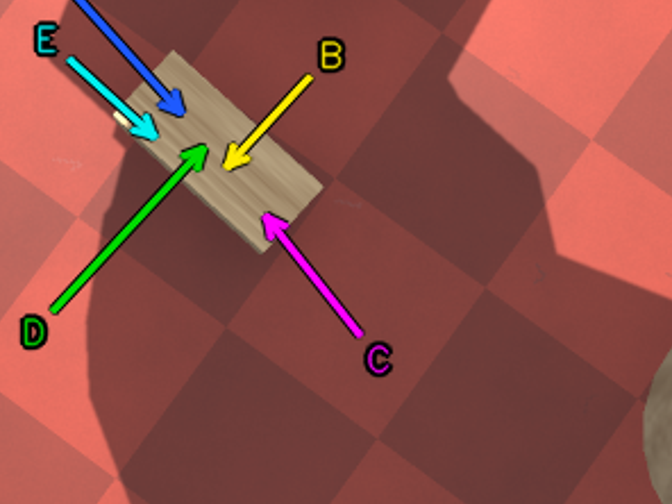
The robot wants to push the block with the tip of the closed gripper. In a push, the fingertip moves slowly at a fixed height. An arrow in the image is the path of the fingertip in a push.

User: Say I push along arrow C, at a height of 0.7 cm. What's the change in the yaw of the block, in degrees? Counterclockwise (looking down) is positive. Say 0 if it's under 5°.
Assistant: 0
